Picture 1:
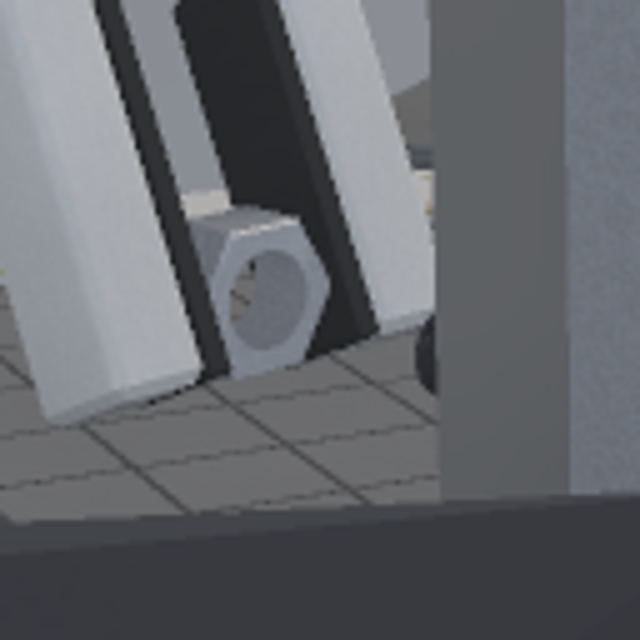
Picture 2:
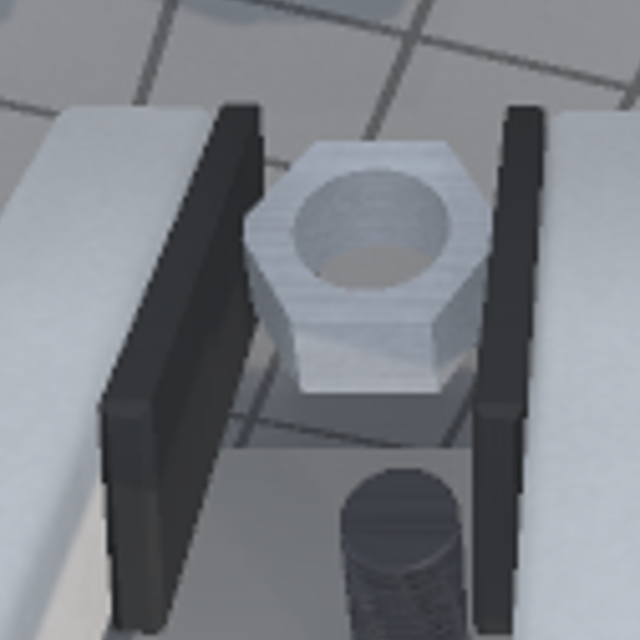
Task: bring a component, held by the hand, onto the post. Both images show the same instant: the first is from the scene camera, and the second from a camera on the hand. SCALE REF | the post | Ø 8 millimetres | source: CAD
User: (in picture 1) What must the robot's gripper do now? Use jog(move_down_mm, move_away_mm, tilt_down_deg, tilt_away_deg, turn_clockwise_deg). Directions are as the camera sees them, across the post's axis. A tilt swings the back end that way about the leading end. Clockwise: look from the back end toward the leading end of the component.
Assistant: jog(0.0, 0.0, 0, 0, 0)
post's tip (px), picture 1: [448, 349]
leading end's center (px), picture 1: [268, 300]
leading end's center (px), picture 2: [378, 303]
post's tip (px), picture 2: [399, 517]
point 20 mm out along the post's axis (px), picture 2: [381, 329]
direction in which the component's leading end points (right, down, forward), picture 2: [-0.03, 0.73, 0.69]
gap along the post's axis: 22.4 mm
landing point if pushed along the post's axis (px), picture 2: [399, 517]
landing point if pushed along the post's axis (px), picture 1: [448, 349]
